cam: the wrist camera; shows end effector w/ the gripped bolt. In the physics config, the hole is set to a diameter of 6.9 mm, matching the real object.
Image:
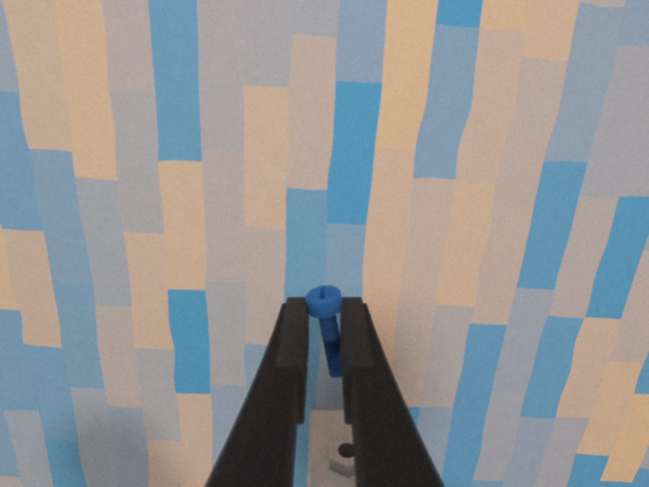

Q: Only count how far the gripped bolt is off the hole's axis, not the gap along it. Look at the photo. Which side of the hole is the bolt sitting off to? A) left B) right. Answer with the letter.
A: A

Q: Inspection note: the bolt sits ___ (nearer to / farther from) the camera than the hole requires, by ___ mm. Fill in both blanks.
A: Farther from, 5.3 mm

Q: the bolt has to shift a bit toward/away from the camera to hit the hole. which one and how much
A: toward, 5.3 mm

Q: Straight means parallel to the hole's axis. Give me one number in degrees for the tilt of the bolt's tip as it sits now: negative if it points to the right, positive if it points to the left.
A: -10°

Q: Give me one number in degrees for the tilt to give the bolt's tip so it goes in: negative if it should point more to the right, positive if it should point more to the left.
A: +10°

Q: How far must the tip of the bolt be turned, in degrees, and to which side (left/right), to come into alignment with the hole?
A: 10 degrees, left
